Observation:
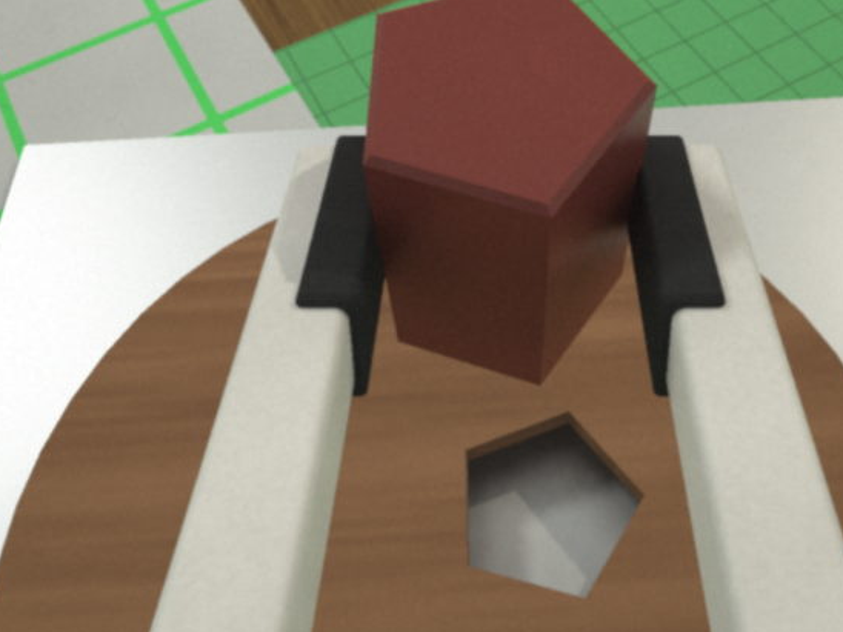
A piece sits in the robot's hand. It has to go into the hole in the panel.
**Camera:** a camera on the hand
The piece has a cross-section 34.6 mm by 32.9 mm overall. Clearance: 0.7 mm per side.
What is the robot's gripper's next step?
Tilt the piece's tail end 6° away from the camera, pivoting on its leading end. Roll it 3° counterclockwise, as seen from its tail end. Shift the piece 5 mm right and 7 mm toward the camera. Then slide it straight in.
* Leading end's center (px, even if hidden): [500, 277]
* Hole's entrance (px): [546, 501]
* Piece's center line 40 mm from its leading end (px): [499, 128]
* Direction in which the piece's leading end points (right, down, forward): [0.00, 0.59, 0.81]
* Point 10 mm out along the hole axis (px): [545, 480]
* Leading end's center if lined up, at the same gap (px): [540, 316]
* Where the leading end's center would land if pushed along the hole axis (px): [516, 467]
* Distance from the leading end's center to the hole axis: 9 mm
